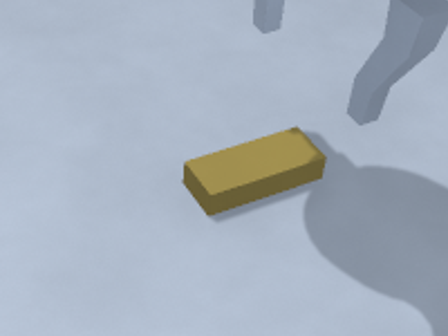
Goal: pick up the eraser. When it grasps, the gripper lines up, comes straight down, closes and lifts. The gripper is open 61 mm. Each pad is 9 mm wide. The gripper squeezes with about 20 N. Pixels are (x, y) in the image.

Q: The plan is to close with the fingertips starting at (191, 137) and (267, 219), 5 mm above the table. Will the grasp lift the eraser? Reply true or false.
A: true
